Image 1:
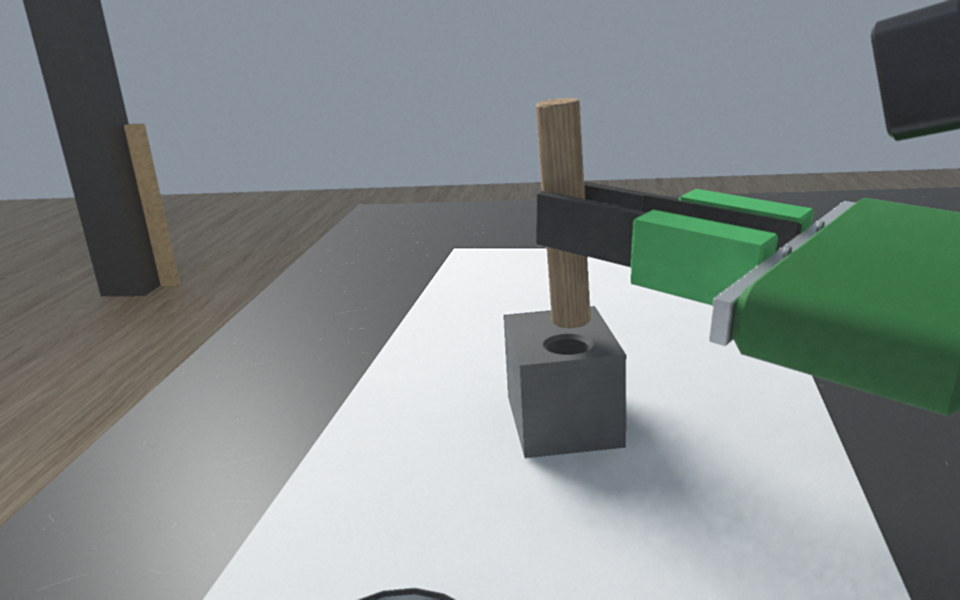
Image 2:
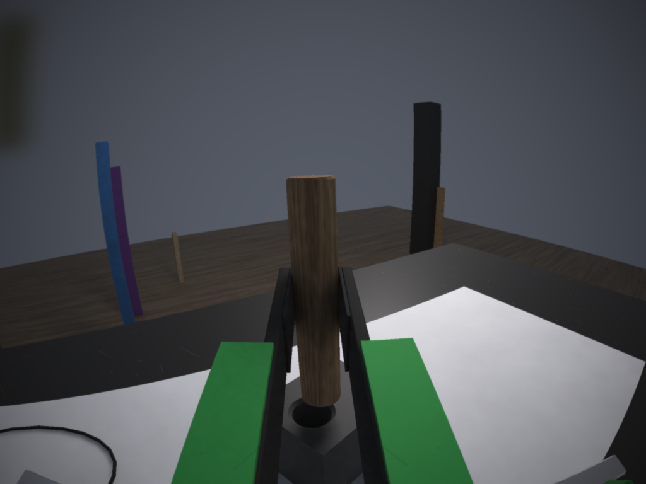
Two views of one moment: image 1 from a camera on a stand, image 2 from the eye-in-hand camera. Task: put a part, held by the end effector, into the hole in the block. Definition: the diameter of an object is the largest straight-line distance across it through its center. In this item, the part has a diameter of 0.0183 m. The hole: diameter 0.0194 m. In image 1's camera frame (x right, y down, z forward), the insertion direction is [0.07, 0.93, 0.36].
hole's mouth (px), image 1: (567, 343)
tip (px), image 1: (571, 320)
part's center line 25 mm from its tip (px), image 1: (568, 270)
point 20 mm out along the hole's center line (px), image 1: (566, 303)
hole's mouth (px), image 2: (311, 411)
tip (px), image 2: (321, 395)
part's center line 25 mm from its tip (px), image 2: (318, 352)
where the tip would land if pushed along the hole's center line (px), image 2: (321, 410)
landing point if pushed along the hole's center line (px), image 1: (571, 339)

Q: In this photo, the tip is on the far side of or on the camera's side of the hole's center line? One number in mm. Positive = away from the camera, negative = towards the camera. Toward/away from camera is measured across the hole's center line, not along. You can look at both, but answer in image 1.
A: 4.4

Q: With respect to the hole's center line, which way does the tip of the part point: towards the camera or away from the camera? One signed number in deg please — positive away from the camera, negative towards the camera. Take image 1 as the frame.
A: 0

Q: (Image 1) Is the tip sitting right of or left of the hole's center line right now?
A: right

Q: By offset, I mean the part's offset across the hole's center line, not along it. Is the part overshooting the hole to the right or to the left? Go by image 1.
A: right

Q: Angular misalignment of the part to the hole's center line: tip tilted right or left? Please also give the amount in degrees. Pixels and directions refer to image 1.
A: 2° right

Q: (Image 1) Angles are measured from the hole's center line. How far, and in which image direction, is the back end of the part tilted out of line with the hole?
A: 2° to the left

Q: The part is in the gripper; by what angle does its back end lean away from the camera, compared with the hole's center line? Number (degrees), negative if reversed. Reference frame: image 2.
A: 2

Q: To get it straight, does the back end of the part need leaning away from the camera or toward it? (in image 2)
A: Toward the camera
